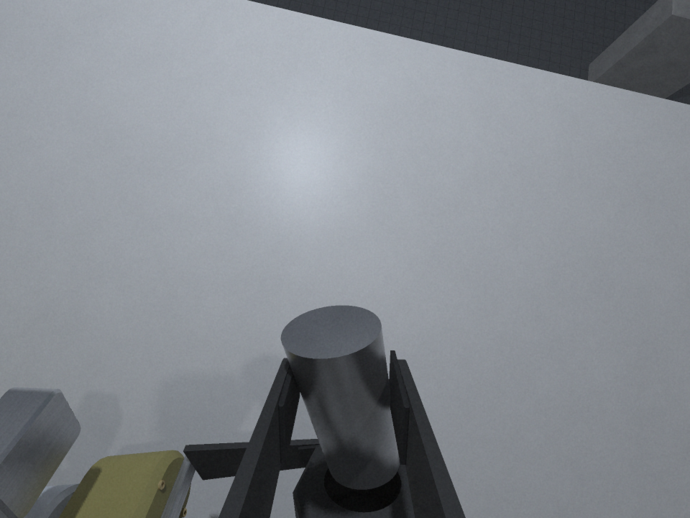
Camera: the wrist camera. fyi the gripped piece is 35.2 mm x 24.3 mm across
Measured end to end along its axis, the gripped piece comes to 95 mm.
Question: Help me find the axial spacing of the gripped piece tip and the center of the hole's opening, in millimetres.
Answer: 16
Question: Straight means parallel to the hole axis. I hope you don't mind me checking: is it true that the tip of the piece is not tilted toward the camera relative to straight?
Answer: Yes
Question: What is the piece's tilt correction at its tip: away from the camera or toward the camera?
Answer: The tip needs 6° toward the camera.
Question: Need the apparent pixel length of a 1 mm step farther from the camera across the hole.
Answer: 2.0
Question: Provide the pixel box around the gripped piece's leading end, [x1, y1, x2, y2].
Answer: [329, 438, 399, 489]
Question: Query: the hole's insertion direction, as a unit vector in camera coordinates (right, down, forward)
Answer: [-0.01, 0.86, 0.51]
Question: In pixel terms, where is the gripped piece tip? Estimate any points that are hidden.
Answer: x=363, y=462
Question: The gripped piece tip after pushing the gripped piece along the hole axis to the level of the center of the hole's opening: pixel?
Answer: x=362, y=480
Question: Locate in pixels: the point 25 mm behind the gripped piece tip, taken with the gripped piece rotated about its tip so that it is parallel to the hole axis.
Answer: x=365, y=431
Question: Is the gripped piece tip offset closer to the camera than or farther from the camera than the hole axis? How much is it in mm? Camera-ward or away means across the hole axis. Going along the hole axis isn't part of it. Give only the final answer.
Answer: 0 mm
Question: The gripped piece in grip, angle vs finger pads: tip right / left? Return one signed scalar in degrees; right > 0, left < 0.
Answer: 9
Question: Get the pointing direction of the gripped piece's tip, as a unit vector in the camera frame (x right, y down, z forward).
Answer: [0.15, 0.81, 0.57]
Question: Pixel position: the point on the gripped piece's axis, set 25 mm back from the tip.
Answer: x=357, y=436
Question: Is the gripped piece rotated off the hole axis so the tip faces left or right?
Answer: Right
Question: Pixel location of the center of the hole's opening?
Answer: x=362, y=481
